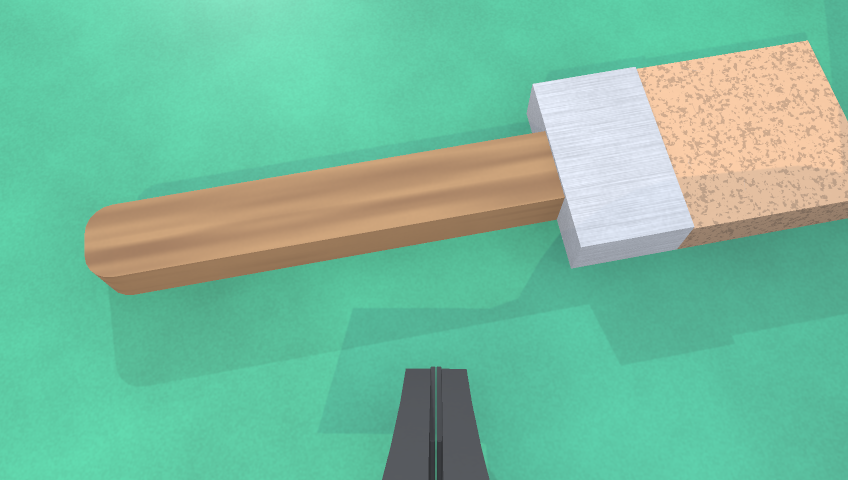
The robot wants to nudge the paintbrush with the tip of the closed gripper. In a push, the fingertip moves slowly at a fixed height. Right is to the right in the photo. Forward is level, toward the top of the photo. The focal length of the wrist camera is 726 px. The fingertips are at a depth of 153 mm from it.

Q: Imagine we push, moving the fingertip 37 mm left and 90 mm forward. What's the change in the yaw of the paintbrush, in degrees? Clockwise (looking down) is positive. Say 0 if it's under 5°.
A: 34

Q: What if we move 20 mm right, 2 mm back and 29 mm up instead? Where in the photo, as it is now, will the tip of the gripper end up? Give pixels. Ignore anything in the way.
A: (550, 370)

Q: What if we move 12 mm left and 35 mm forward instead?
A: (381, 240)
